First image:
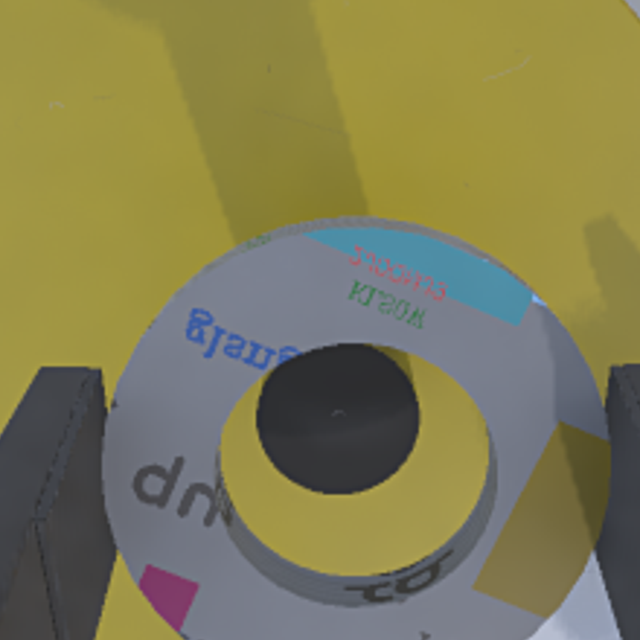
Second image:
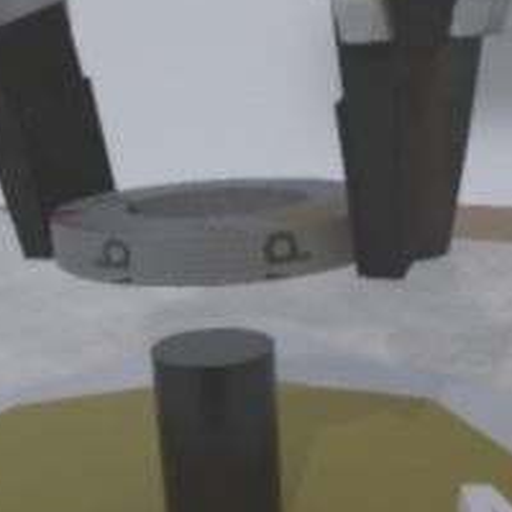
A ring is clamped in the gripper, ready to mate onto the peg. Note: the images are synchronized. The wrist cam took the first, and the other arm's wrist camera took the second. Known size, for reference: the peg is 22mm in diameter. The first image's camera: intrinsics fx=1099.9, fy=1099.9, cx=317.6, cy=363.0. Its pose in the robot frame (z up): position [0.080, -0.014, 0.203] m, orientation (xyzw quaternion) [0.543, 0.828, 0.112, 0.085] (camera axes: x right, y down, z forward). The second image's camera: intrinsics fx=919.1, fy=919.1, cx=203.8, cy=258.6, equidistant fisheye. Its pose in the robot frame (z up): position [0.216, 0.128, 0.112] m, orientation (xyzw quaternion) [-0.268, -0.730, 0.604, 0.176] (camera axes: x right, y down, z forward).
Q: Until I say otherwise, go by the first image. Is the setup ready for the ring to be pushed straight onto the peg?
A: Yes. It's lined up and straight, so slide it straight on.
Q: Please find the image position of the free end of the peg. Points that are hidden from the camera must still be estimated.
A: (337, 419)
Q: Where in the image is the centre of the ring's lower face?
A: (354, 455)
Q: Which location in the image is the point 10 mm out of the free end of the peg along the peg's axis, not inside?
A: (337, 445)
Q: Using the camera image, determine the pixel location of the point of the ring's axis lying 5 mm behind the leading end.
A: (355, 471)
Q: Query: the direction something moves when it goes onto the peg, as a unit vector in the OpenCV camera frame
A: [0.02, -0.28, 0.96]
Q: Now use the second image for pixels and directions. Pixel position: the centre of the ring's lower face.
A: (220, 245)
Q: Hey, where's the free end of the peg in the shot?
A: (212, 345)
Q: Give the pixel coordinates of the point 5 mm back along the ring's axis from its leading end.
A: (218, 216)
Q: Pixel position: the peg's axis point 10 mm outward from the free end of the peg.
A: (208, 290)
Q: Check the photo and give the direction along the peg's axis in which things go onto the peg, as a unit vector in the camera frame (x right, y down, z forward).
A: [0.07, 0.98, 0.21]
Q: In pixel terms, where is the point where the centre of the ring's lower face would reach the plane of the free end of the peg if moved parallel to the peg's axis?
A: (226, 344)
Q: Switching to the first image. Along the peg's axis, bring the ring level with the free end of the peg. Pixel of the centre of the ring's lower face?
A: (352, 407)
